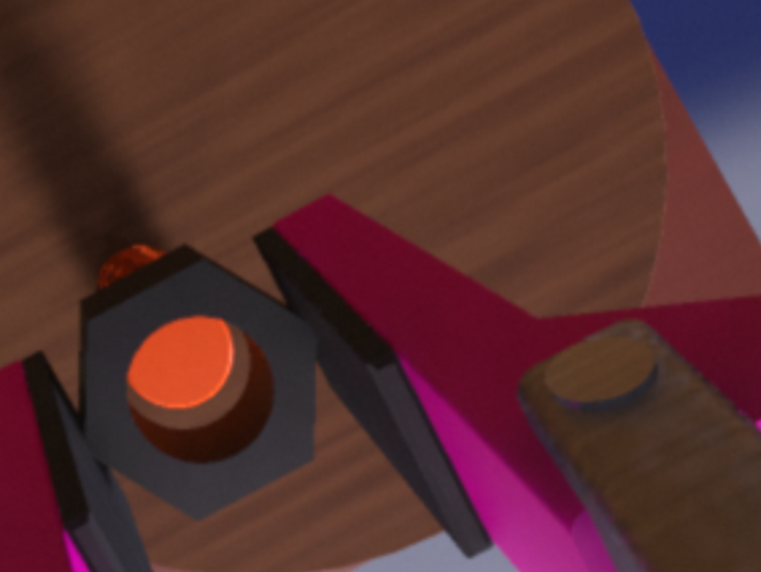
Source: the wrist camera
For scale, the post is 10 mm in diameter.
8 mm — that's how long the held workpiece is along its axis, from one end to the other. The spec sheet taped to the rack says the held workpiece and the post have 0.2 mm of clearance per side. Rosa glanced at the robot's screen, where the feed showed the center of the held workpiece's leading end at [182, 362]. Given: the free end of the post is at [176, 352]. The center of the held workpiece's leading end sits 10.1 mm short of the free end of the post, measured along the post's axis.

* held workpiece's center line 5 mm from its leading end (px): [192, 378]
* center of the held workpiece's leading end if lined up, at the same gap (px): [194, 384]
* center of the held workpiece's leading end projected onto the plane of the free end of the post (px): [165, 332]

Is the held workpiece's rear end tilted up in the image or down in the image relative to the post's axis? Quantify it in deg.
up, 0.8 degrees

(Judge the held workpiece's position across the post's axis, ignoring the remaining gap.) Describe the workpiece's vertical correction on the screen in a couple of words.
Move it down

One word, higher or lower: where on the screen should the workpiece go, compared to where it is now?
lower
